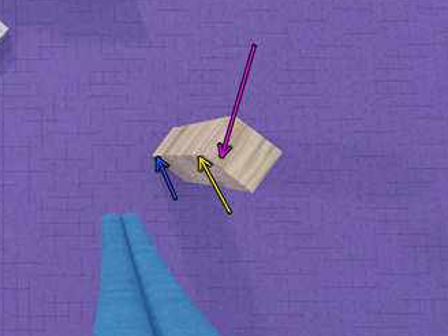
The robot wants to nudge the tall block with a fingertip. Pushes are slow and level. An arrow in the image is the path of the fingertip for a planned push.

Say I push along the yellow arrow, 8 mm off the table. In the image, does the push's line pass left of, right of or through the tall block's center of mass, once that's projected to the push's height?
Right of it

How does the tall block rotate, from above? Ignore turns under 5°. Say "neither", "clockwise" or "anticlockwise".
anticlockwise
